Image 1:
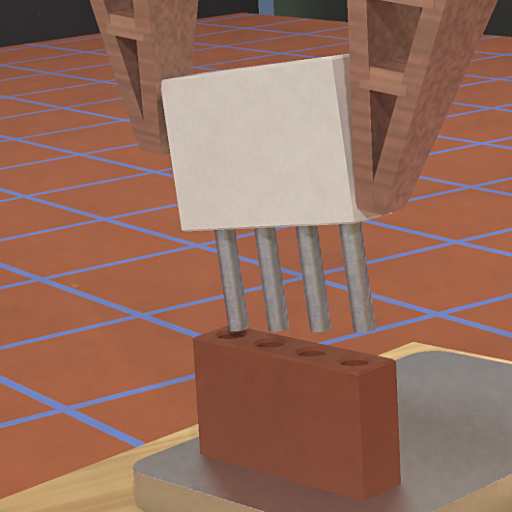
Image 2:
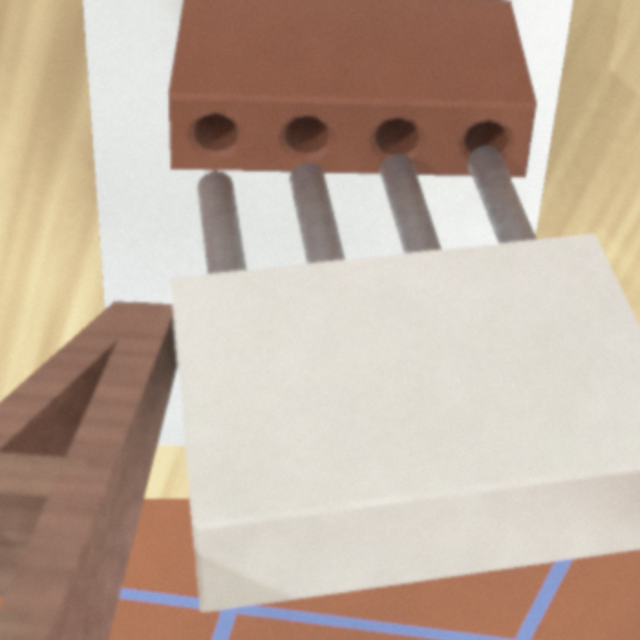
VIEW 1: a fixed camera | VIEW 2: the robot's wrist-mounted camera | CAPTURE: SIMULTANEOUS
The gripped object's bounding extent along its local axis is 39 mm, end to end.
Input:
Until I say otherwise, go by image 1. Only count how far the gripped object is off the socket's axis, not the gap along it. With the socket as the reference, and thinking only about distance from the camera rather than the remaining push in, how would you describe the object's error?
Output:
Further from the camera than the target

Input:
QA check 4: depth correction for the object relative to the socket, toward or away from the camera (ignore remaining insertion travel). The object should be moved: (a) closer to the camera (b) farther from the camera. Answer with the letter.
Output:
a

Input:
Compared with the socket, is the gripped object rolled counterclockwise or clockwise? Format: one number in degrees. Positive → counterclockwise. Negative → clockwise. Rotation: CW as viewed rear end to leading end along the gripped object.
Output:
2

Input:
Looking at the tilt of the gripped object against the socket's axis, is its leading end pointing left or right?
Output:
Right

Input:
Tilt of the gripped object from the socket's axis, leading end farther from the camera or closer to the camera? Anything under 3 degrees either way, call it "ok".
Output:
Closer

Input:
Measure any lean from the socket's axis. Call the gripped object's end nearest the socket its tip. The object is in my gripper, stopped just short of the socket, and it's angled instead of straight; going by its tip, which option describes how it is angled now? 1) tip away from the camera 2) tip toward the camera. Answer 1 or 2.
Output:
2

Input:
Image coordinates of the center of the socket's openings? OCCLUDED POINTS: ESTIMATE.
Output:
(290, 347)

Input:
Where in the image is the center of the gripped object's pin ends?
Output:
(299, 329)

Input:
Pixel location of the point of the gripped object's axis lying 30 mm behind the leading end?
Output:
(270, 126)

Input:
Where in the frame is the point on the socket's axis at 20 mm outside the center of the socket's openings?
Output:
(283, 213)

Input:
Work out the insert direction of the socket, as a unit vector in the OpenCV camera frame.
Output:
[0.08, 0.97, 0.22]

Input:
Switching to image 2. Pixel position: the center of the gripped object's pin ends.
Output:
(351, 172)

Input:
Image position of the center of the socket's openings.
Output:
(352, 139)

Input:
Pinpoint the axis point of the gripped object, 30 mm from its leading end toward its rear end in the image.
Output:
(423, 432)

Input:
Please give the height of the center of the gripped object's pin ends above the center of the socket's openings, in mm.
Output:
2.1 mm

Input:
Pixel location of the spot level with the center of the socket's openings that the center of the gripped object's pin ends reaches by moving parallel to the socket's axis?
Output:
(351, 158)

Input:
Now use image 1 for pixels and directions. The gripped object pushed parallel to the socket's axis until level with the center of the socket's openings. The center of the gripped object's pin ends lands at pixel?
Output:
(300, 343)
